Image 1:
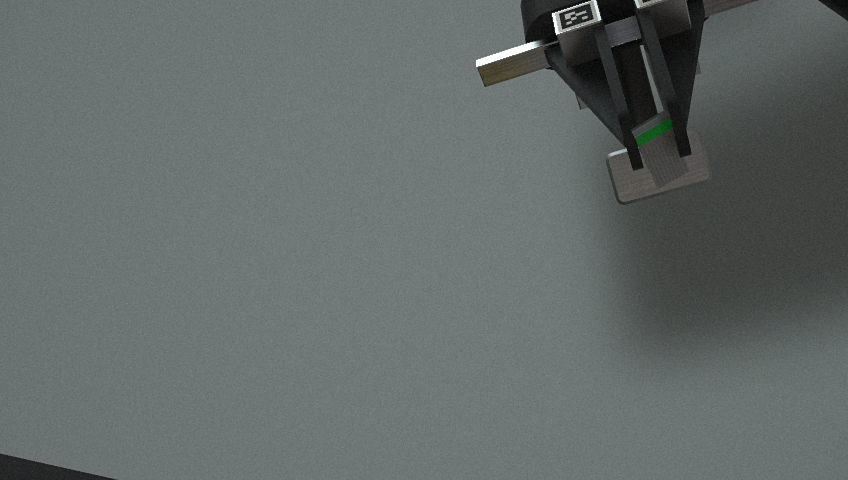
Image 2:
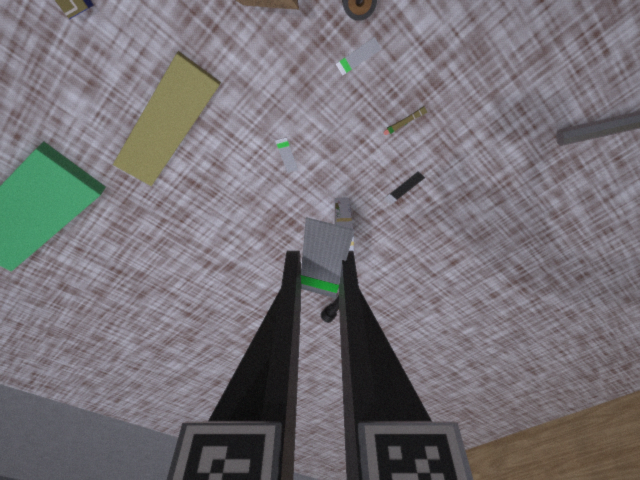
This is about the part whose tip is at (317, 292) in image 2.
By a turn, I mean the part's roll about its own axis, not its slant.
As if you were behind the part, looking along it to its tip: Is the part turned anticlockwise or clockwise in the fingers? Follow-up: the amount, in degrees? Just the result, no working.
clockwise, 14 deg
